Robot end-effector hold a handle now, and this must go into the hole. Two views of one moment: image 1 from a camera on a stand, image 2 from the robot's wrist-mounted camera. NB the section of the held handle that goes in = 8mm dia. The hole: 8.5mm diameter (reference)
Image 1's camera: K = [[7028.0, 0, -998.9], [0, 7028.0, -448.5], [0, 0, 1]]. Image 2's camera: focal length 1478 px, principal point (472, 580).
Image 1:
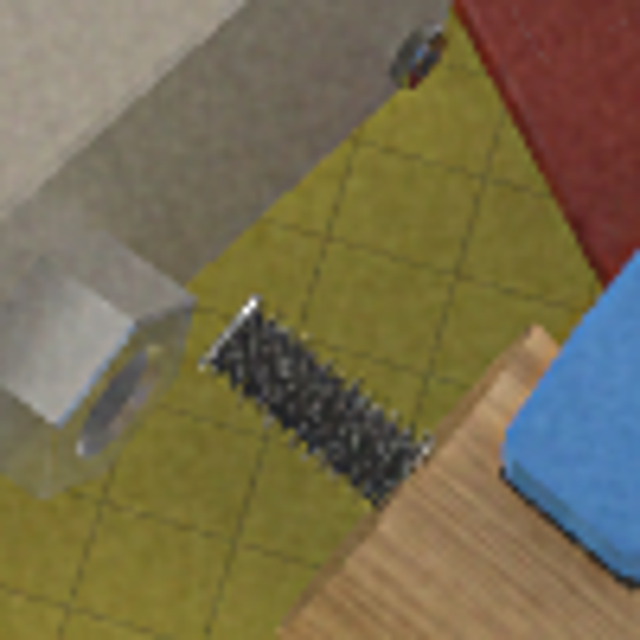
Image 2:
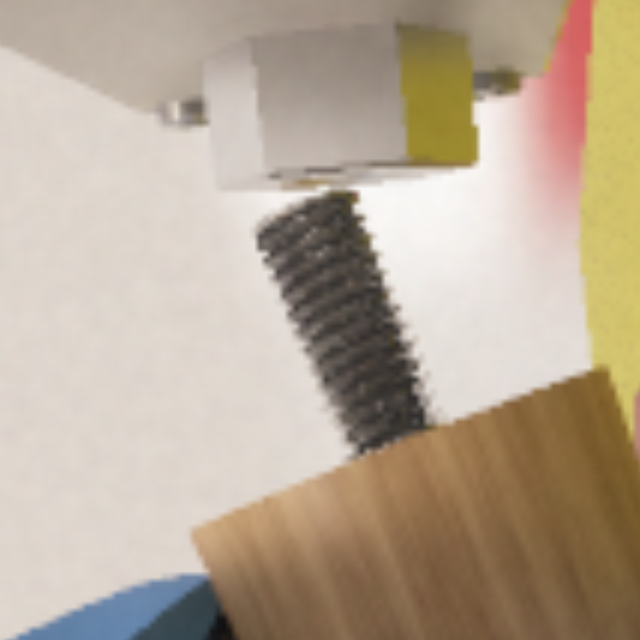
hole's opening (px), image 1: (120, 401)
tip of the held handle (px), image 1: (224, 329)
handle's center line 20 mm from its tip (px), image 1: (433, 503)
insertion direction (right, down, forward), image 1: [-0.71, -0.52, 0.47]
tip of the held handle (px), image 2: (303, 210)
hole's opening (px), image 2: (348, 179)
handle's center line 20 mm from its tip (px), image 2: (413, 487)
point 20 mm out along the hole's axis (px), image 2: (376, 452)
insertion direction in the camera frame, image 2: [-0.09, -0.98, -0.20]
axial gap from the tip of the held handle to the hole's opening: 2.3 mm
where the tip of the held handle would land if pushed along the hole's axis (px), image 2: (299, 174)
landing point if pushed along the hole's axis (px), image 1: (200, 312)
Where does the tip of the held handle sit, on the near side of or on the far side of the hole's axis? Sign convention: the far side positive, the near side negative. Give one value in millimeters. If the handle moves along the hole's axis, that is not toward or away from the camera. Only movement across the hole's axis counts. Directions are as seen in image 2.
-8.8
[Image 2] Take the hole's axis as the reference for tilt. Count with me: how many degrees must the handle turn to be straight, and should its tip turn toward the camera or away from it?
8.2 degrees, toward the camera.
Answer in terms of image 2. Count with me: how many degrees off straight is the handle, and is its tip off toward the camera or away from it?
8.2 degrees, away from the camera.
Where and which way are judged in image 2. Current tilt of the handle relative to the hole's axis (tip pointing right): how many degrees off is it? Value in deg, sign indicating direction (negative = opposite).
-15.7
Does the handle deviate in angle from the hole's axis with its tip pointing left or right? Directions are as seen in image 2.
left
